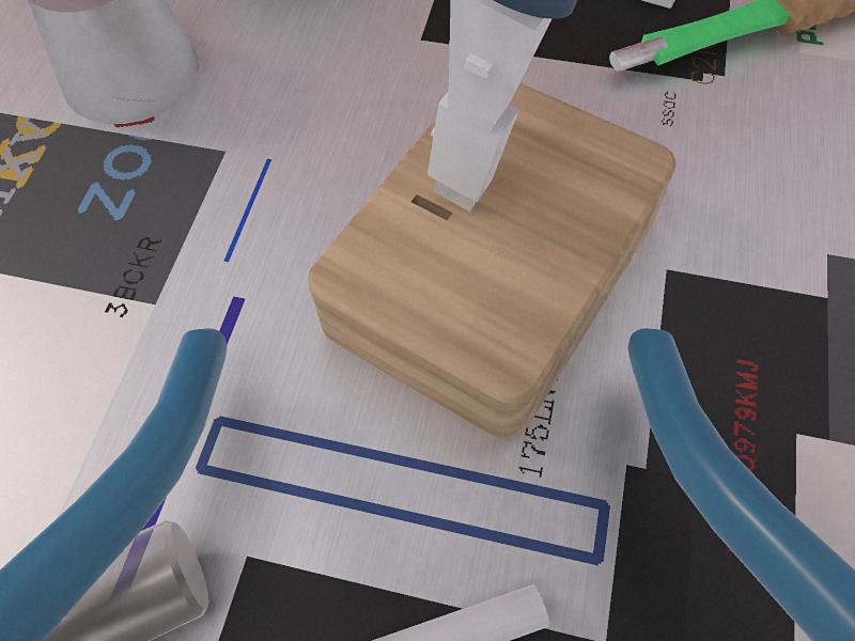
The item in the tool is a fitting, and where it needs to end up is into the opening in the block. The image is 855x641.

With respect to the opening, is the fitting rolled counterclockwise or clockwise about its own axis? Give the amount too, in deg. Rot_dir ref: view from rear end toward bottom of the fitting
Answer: Counterclockwise, 3°
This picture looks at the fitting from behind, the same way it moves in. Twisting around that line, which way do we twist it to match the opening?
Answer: Clockwise.
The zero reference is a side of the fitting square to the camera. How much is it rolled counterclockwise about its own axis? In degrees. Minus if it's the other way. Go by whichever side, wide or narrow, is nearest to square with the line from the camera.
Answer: -16
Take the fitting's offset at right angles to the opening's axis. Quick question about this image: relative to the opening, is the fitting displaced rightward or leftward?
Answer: It's displaced rightward.
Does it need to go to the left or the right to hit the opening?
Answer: left
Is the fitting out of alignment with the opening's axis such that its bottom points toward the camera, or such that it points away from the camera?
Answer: Away
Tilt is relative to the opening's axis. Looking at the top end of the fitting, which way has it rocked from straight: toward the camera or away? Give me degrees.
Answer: Toward the camera, 4°
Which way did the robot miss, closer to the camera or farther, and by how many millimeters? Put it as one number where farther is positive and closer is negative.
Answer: +0.9 mm
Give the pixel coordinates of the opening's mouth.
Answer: [431, 207]
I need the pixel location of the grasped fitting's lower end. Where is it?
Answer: [454, 198]
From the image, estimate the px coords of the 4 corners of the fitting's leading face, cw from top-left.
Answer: [438, 185], [474, 205], [470, 212], [433, 191]
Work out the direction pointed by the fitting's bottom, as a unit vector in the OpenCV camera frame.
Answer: [-0.12, 0.42, 0.90]
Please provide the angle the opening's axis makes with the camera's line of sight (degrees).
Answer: 37°
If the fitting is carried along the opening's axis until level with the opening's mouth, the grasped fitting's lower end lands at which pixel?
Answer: [454, 203]
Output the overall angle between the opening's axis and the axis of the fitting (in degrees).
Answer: 9°
